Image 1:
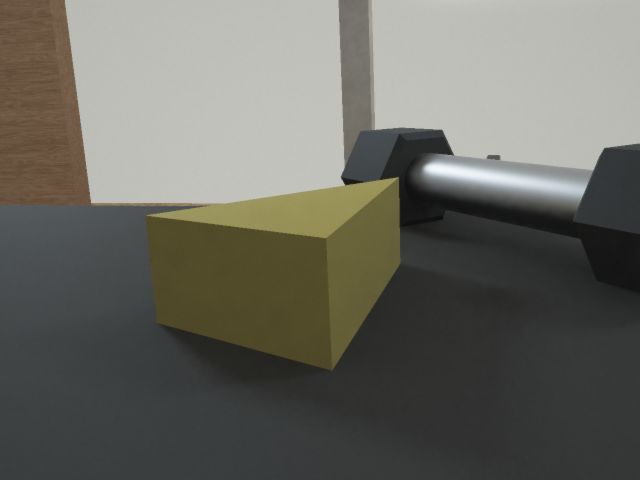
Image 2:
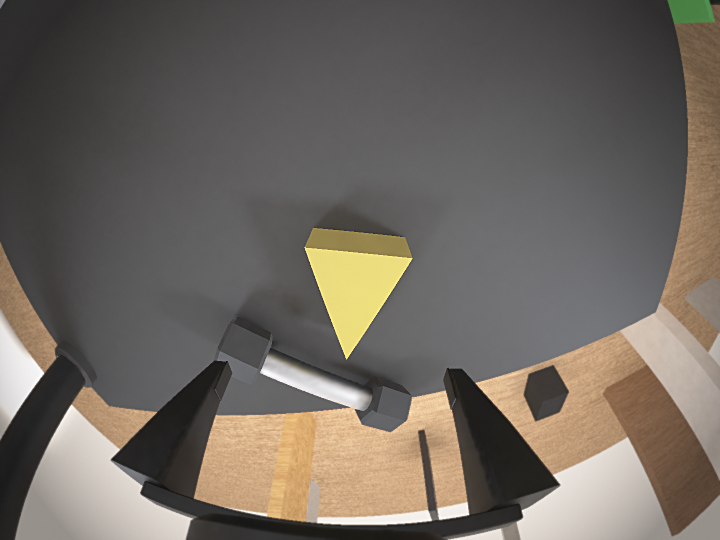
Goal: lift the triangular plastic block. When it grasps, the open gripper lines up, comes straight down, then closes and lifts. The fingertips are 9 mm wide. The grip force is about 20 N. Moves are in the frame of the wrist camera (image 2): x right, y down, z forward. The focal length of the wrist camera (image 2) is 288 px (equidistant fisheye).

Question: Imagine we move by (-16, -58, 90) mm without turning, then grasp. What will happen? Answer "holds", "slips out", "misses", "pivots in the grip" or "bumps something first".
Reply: bumps something first

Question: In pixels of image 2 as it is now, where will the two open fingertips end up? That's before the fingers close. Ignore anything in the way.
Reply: (259, 252) and (389, 253)
